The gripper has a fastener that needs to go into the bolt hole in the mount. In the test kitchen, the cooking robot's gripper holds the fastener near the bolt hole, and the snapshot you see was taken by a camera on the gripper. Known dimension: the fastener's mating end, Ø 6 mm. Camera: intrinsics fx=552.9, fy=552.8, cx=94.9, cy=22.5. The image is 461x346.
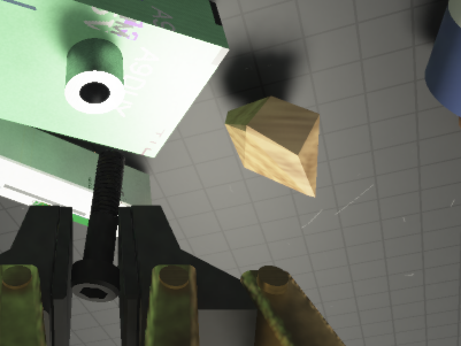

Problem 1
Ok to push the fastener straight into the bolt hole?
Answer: No. Tilt the fastener's back end 8° right and 6° towards the camera, pivoting on its tip. Move the fastener 4 mm left and 2 mm towards the camera. Then slide it straight in.
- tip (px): (111, 157)
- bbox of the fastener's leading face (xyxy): [98, 149, 125, 164]
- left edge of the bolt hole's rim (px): (79, 93)
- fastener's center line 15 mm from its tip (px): (103, 221)
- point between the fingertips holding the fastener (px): (95, 240)
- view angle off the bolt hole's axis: 45°
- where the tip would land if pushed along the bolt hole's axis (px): (110, 99)
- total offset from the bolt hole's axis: 4 mm
